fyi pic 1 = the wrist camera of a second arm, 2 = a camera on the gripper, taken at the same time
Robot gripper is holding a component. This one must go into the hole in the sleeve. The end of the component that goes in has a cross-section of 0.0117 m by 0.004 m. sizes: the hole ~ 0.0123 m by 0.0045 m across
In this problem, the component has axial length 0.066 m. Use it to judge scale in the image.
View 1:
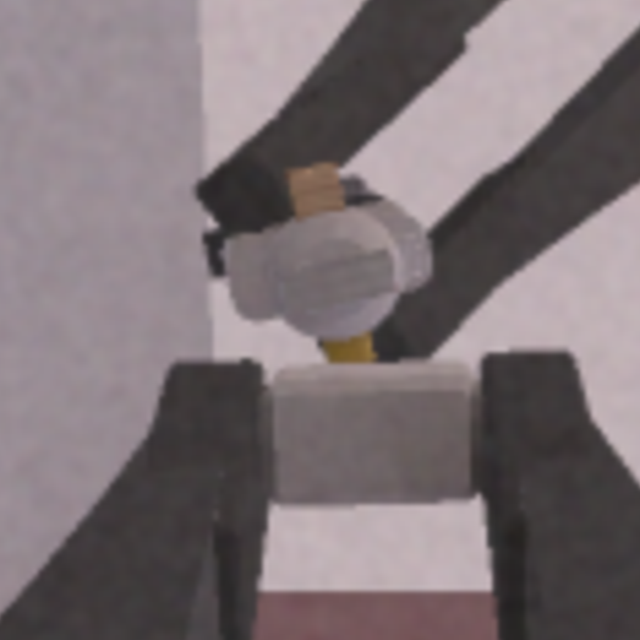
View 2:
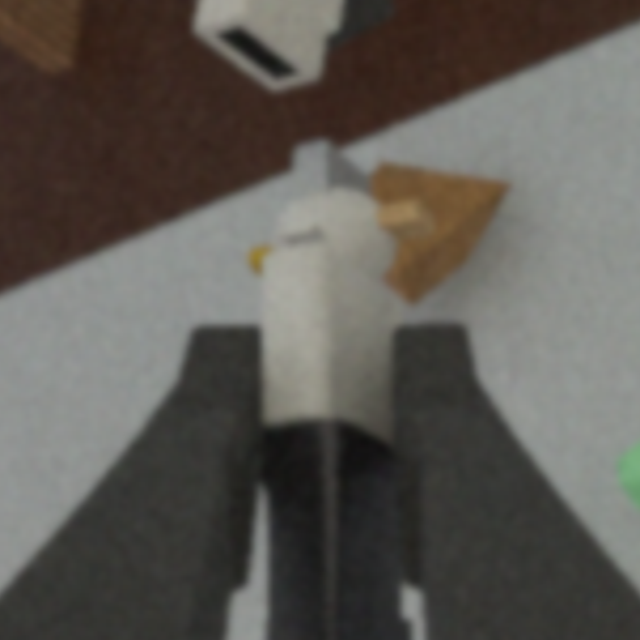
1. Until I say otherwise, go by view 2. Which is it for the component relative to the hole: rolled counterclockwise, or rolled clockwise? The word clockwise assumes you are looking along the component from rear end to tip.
Clockwise
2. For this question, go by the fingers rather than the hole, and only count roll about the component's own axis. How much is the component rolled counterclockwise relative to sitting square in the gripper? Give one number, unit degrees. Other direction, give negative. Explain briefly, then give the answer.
Across its tip, its midline runs from (320, 165) to (348, 158)
Square in the fingers, that would run from (318, 162) to (350, 162)
So it's rolled about 27° counterclockwise
=> +27
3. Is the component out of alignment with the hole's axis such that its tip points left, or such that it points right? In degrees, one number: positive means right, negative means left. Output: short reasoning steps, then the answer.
Tip at (334, 162)
50 mm back along its center line: (336, 586)
If it were straight, that would be at (276, 581)
The difference has a component of 60.0 px right
At about 9.32 px/mm, that's 60.0 / 9.32 = 6.4 mm
Its rear end leans asin(6.4 / 50) = 7° that way, so its tip points left
=> -7
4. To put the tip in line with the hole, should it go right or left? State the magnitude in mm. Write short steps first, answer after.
Tip at (334, 162), hole at (258, 54)
Gap along the axis ≈ 15.8 mm
Pushed straight in, it lands at (350, 45)
Its miss has a component of 89.6 px right
Scale that way ≈ 8.17 px/mm
Offset = 89.6 / 8.17 = 11.0 mm
=> Left, 11.0 mm
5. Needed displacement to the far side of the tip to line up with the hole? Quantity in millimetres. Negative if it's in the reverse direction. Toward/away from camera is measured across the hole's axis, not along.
+5.5
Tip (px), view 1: (339, 284)
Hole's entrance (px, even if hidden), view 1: (375, 413)
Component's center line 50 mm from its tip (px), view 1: (310, 237)
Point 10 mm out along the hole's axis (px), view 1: (376, 403)
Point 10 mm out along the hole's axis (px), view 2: (247, 125)
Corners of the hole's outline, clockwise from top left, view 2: (212, 33), (240, 25), (303, 73), (275, 81)
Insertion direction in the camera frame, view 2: [0.11, -0.93, 0.36]
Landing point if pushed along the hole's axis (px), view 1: (335, 291)
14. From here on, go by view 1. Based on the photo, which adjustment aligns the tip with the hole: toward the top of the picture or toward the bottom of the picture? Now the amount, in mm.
Down, 11.7 mm
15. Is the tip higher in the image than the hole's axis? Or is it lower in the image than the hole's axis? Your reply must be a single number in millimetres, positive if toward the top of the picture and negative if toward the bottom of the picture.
+11.7
